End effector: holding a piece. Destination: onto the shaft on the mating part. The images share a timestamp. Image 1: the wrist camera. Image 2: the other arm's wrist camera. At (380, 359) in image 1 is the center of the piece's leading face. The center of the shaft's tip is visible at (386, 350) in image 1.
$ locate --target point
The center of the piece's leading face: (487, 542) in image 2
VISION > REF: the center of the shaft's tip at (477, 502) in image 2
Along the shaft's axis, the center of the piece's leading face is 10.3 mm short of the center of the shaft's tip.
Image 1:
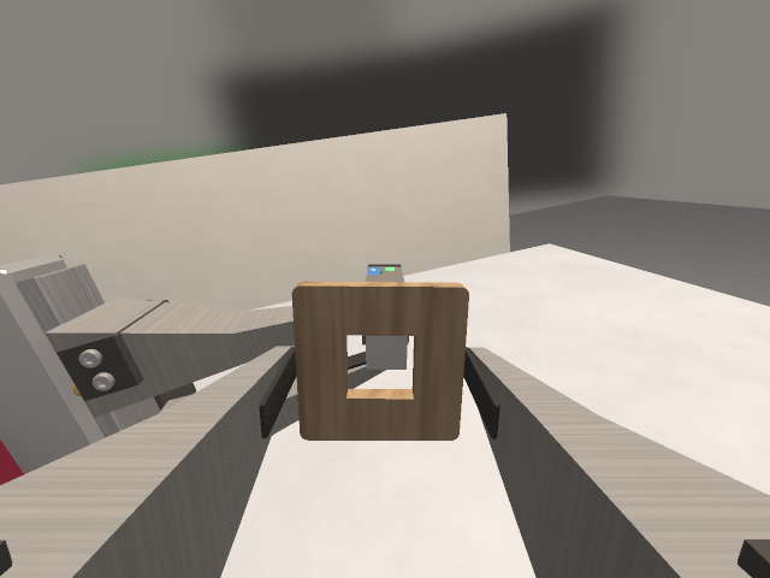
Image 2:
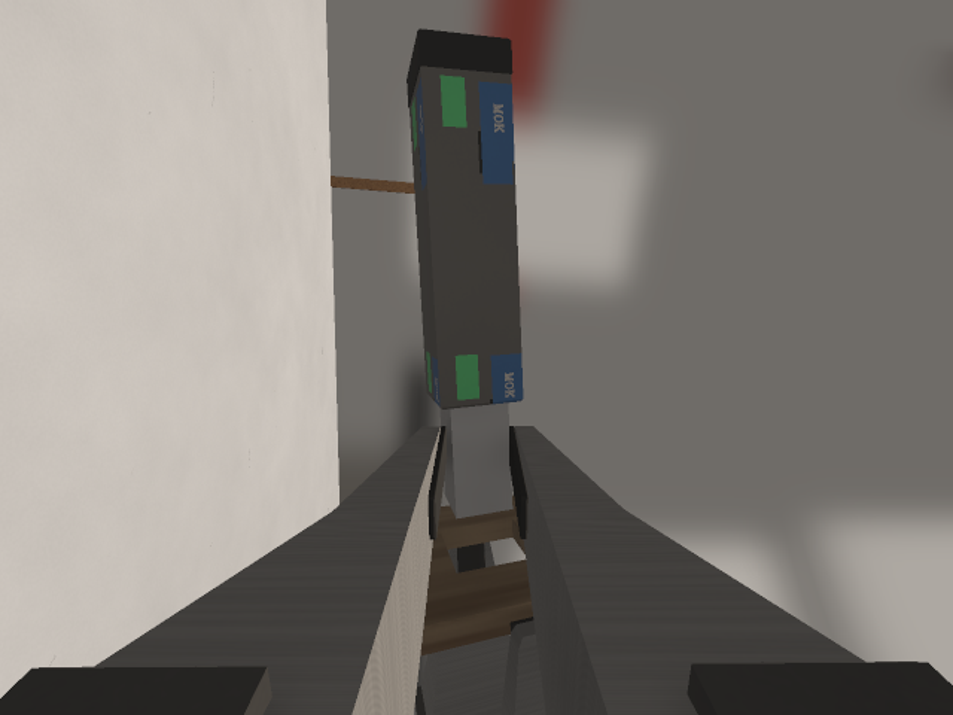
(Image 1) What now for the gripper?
It's lined up and straight, so slide it straight on.
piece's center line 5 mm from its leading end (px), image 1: (380, 366)
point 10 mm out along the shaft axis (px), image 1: (387, 363)
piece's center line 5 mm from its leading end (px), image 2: (488, 561)
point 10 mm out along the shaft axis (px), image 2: (479, 538)
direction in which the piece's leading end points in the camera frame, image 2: [-0.05, -0.99, -0.11]
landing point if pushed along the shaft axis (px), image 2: (485, 504)
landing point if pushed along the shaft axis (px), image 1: (380, 346)
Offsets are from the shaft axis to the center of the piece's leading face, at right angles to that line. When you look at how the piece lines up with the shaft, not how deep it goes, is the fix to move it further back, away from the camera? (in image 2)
Yes
